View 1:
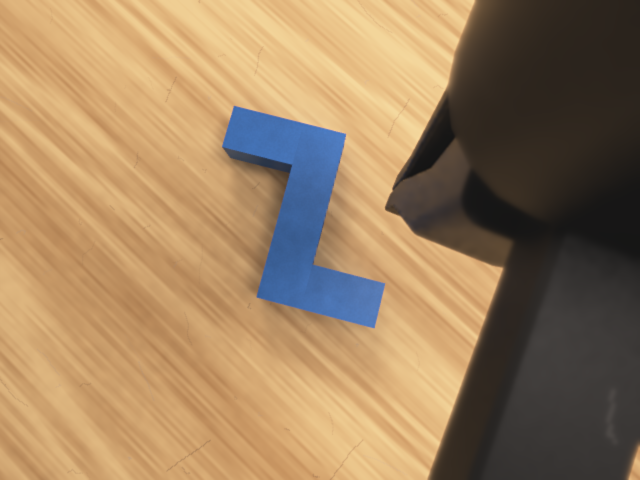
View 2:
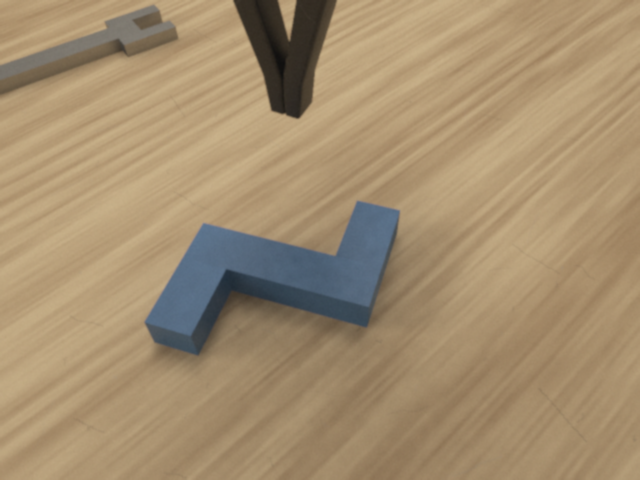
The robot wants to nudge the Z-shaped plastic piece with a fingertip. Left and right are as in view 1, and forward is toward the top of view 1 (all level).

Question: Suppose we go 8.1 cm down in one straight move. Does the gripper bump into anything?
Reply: Yes.
